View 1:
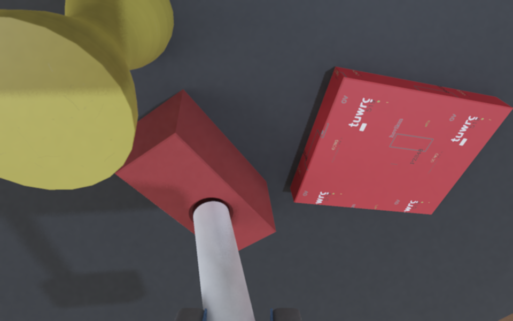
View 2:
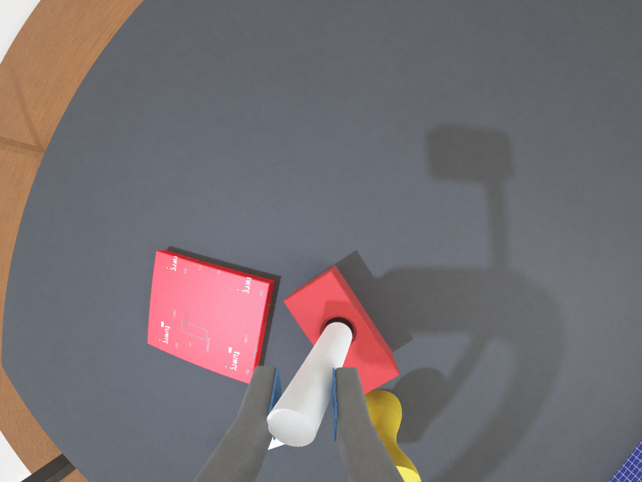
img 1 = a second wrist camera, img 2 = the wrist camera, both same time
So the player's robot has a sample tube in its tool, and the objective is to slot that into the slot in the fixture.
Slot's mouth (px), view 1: (211, 213)
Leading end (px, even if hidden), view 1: (211, 213)
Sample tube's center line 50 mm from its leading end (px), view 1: (227, 307)
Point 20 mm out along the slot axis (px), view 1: (210, 246)
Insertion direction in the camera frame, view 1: [-0.10, -0.61, 0.79]
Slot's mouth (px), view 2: (338, 332)
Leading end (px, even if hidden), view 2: (338, 335)
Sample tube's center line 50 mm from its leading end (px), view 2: (317, 377)
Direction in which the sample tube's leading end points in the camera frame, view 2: [0.23, -0.07, 0.97]
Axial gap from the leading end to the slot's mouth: 1.3 mm
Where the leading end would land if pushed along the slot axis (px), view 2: (338, 334)
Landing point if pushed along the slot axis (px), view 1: (211, 211)
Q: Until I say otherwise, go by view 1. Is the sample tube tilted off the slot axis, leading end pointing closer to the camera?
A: No
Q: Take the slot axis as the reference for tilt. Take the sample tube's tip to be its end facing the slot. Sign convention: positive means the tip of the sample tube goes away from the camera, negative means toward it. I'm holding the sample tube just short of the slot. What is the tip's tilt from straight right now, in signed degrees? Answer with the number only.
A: 5
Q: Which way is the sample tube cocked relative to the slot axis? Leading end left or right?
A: Left
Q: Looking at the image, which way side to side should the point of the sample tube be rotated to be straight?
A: Right
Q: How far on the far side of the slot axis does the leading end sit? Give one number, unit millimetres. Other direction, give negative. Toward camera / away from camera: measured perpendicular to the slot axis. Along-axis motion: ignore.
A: -1.1
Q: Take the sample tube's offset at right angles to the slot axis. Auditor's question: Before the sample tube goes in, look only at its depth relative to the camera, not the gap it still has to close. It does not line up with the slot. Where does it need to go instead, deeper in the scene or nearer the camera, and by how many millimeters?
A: Deeper in the scene, 1.1 mm
